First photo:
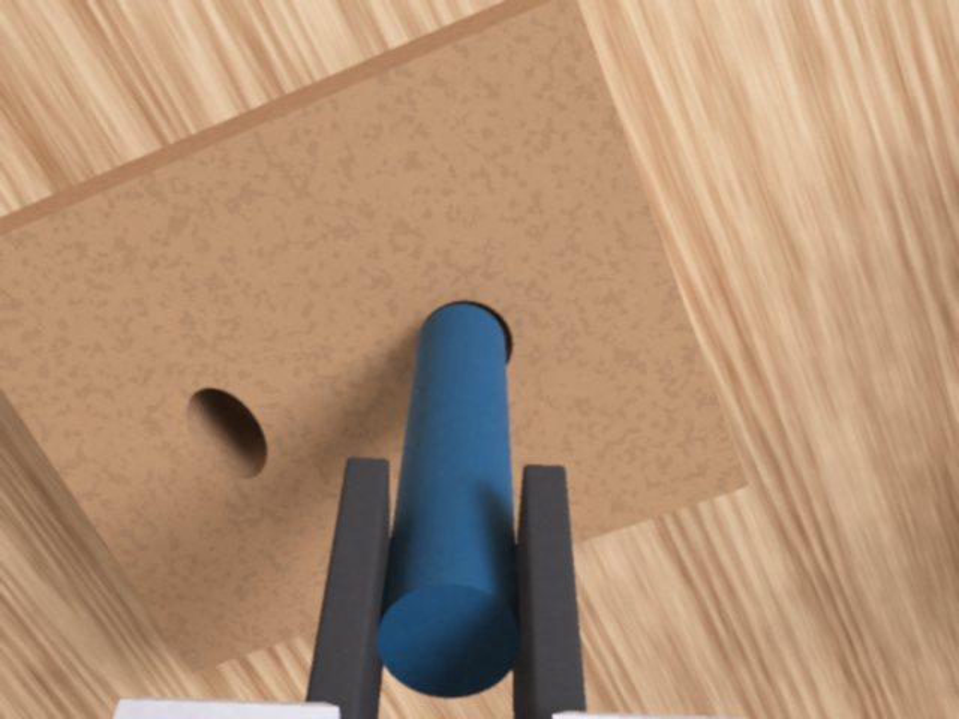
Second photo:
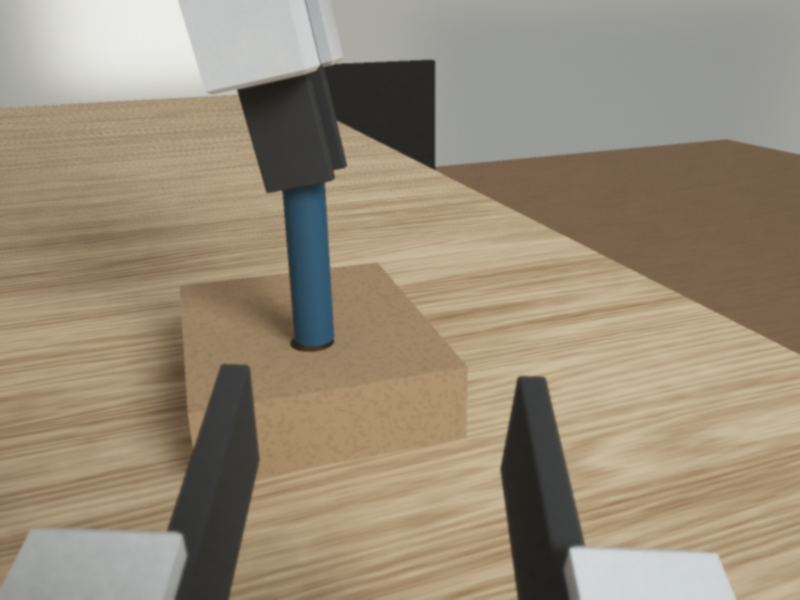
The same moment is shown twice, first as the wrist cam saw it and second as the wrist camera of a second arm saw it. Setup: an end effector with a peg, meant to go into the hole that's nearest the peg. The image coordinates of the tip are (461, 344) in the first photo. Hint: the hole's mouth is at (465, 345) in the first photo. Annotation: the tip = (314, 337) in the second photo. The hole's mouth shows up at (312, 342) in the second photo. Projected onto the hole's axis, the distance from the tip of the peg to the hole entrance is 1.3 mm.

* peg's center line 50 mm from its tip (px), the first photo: (452, 568)
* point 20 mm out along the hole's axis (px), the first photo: (462, 413)
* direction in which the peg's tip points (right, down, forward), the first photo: [0.00, -0.42, 0.91]
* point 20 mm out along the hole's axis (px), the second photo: (307, 278)
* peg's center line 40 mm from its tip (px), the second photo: (304, 203)
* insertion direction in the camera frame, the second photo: [0.02, 0.92, 0.38]
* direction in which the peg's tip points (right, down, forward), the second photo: [0.02, 0.92, 0.38]
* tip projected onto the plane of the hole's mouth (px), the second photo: (314, 341)
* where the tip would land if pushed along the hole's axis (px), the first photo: (461, 340)

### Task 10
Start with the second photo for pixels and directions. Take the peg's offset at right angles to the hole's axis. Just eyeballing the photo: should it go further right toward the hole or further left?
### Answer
It should go further left.

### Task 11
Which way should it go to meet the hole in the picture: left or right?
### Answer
Left

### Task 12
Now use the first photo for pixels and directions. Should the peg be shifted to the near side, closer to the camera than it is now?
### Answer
No
